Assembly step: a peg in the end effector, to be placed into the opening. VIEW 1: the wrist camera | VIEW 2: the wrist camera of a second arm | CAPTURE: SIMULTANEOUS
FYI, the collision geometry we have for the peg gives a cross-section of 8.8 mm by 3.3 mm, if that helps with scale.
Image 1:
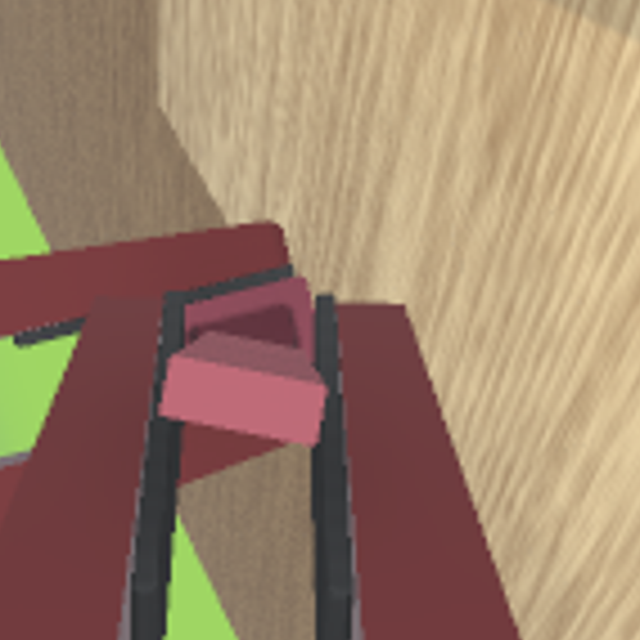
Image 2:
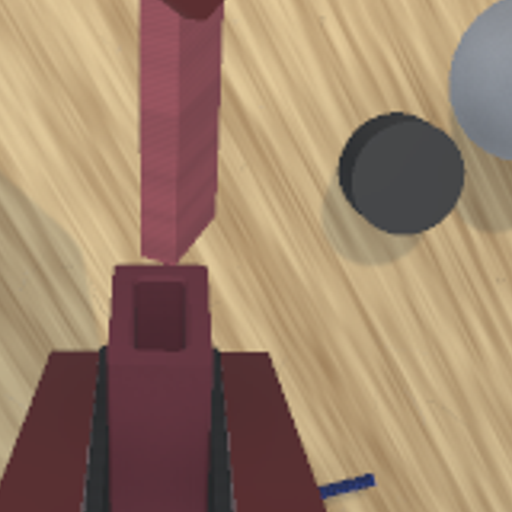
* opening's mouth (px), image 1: (242, 340)
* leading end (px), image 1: (252, 358)
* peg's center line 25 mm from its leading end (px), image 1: (249, 373)
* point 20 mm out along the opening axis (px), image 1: (238, 348)
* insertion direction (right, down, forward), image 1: [-0.01, 0.19, 0.98]
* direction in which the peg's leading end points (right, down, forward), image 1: [-0.01, 0.19, 0.98]
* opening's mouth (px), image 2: (160, 311)
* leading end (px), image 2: (179, 234)
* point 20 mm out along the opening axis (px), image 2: (162, 113)
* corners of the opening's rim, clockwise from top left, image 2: (136, 278), (184, 278), (186, 348), (133, 348)
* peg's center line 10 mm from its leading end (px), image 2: (181, 133)
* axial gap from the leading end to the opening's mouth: 7.8 mm
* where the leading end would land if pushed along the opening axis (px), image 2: (177, 307)
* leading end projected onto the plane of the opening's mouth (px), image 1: (253, 355)
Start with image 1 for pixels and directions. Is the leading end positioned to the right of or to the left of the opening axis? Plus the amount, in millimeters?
1.0 mm right
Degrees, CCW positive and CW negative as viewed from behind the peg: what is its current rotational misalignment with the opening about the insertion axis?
-25.4°
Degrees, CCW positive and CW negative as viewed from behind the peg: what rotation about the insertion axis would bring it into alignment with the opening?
25.4°
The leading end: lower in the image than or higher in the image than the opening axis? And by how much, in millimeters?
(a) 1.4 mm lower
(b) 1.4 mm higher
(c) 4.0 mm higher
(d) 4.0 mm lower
a
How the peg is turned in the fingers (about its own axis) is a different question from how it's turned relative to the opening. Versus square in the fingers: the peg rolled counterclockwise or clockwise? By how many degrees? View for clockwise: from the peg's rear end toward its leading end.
9.8° clockwise
